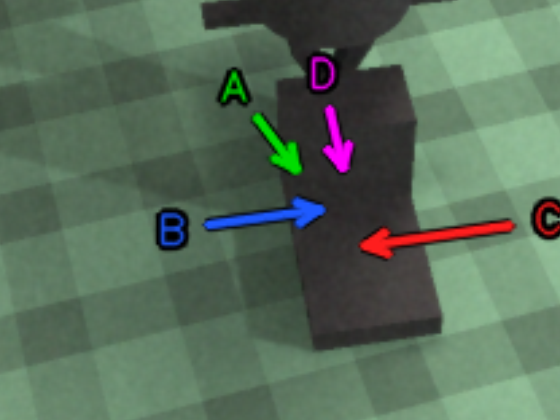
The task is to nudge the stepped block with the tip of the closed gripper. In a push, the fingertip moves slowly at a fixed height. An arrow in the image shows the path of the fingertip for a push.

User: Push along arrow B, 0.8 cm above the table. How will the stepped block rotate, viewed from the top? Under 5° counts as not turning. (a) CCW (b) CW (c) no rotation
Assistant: c
